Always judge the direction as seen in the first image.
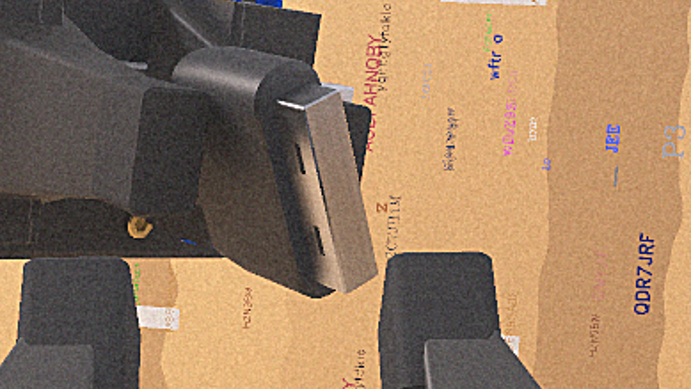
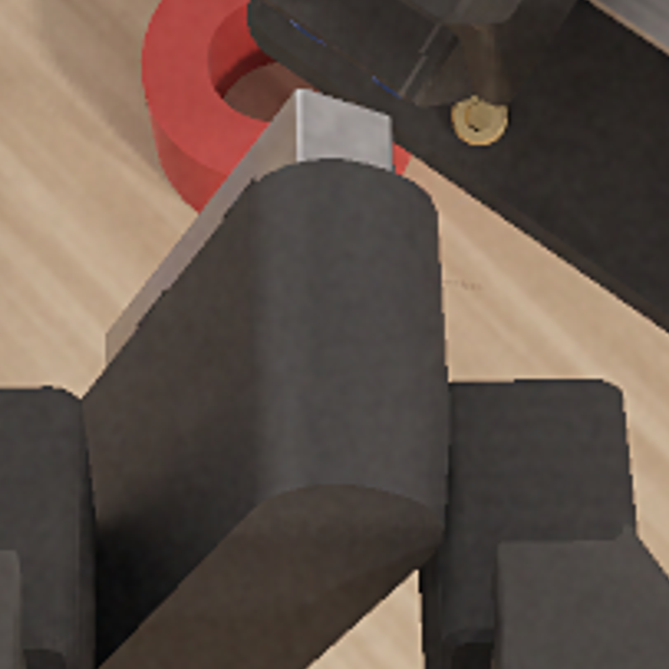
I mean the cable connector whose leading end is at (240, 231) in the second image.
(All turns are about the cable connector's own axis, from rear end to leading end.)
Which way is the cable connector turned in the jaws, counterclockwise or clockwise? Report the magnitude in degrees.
counterclockwise, 27°
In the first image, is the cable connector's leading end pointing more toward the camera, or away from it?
toward
